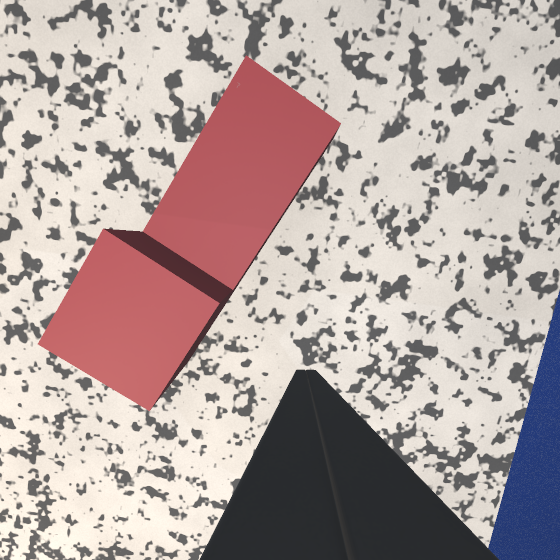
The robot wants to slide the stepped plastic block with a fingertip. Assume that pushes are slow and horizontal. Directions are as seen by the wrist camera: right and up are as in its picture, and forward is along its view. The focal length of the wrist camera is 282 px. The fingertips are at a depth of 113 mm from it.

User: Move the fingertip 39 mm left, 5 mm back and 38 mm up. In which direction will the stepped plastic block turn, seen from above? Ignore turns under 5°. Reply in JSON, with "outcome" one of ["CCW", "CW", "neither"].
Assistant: {"outcome": "neither"}
